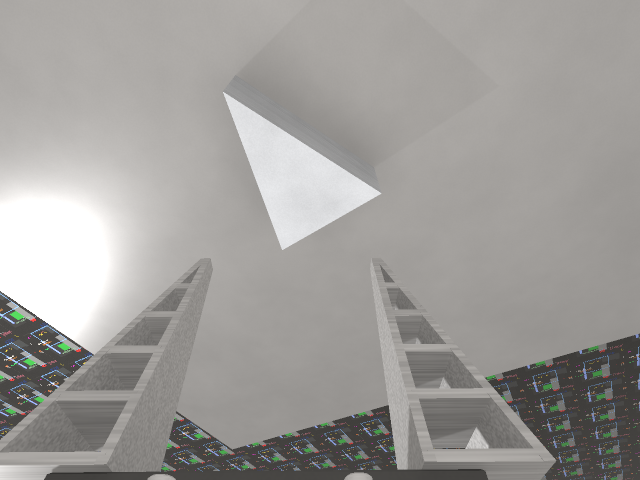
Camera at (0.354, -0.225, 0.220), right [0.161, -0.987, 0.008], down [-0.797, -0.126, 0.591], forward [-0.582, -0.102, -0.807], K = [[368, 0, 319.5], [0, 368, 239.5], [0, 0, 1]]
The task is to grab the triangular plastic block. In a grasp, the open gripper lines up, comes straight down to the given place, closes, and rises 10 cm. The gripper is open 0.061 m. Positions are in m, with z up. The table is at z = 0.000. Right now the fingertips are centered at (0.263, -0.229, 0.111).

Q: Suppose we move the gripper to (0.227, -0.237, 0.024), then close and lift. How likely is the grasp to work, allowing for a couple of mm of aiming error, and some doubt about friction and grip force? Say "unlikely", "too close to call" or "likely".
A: too close to call

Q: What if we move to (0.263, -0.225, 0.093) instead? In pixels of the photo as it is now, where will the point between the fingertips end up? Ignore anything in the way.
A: (282, 235)

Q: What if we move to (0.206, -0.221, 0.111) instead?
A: (259, 353)
